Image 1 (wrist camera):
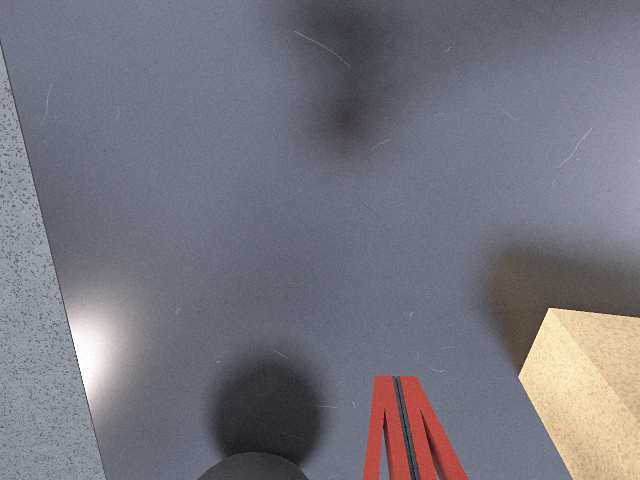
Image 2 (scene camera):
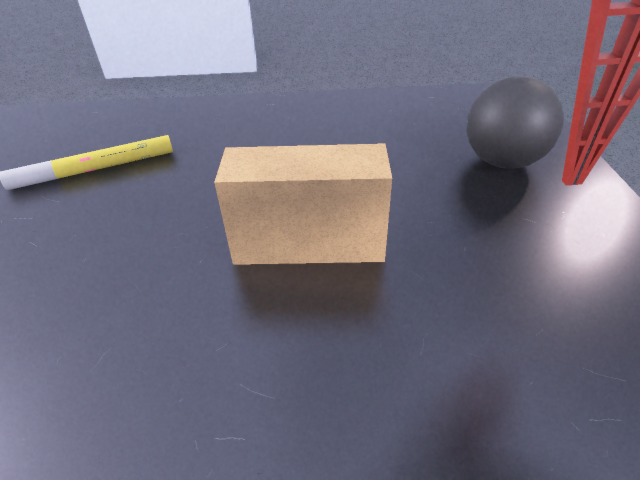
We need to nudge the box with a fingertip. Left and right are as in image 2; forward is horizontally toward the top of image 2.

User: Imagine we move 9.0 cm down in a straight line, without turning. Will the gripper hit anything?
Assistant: Yes
